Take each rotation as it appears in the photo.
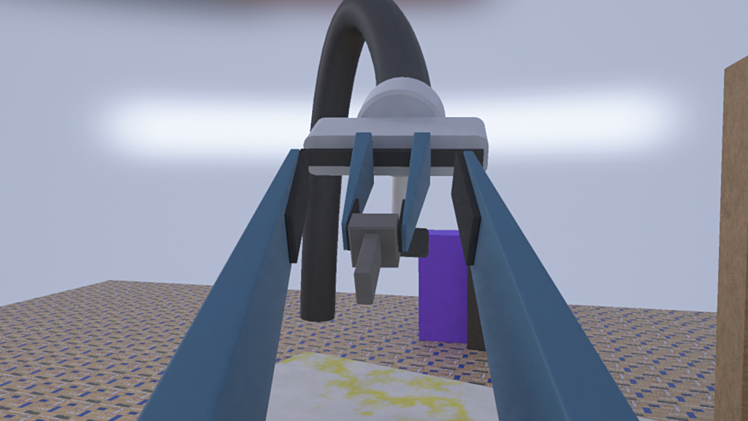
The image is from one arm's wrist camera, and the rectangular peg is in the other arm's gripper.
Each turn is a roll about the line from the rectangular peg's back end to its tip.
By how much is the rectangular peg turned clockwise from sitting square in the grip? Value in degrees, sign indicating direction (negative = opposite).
-1
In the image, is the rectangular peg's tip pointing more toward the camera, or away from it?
Toward
